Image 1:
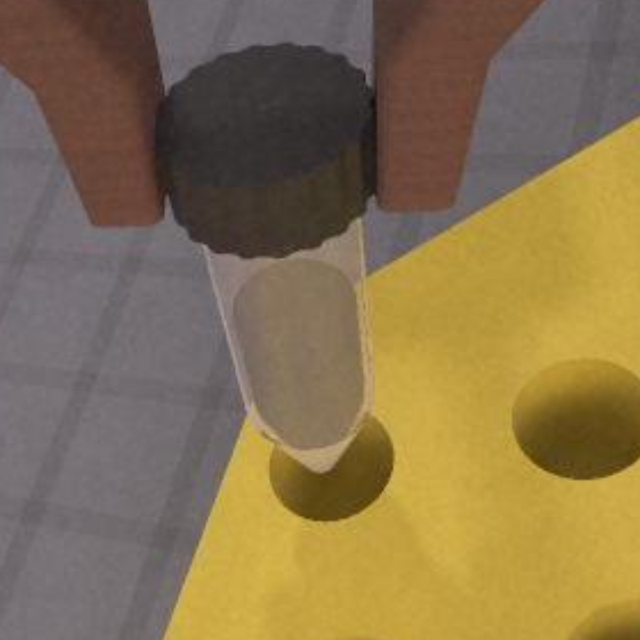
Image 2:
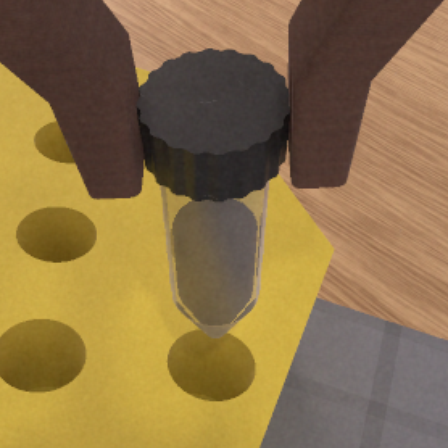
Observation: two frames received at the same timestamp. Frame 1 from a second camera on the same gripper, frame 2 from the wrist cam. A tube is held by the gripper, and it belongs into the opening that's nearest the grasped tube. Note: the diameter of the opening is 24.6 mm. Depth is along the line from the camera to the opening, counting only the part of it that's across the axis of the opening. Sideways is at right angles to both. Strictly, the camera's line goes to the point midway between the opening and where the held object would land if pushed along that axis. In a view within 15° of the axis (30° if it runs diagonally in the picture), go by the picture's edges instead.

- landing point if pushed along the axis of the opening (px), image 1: [332, 481]
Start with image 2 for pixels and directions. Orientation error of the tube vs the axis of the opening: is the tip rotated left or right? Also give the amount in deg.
right, 7 deg
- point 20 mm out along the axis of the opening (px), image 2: [223, 317]
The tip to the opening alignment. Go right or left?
right
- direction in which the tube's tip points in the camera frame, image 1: [0.17, 0.57, 0.80]
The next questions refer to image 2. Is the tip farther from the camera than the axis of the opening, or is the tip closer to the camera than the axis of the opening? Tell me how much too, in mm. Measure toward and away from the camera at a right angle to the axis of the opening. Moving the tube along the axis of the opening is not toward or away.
farther, 4.0 mm
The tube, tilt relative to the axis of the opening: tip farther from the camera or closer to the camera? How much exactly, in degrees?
farther, 9 deg
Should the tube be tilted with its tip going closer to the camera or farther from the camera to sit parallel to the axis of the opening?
closer
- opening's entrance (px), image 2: [211, 363]
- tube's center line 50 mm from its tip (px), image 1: [287, 265]
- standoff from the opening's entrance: 9.6 mm
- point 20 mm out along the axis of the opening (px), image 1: [303, 413]
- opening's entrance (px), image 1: [330, 462]
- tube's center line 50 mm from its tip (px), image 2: [214, 201]
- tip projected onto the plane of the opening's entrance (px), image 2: [210, 351]
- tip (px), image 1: [320, 460]
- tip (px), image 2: [215, 330]
